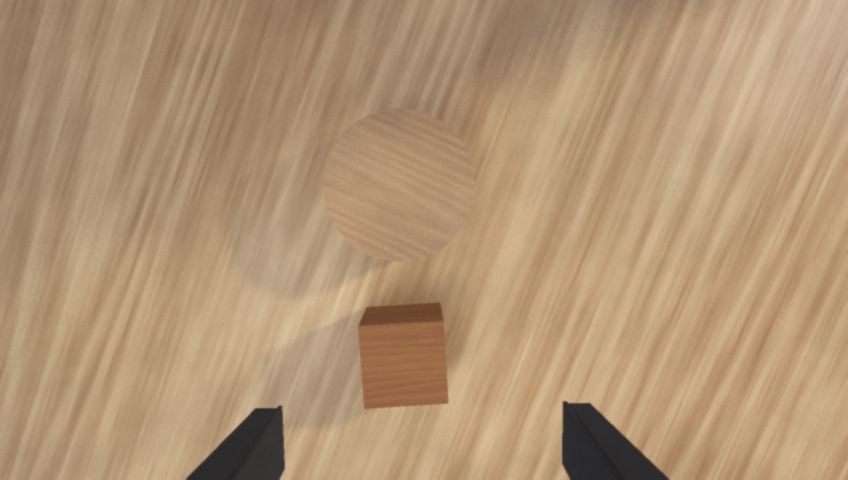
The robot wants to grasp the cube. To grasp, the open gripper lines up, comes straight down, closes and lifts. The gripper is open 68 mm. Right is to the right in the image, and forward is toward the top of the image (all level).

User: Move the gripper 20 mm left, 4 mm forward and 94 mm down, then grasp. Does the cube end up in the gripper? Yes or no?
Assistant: Yes

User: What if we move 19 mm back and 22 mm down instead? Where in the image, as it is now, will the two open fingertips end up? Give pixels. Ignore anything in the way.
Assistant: [305, 464] and [539, 460]
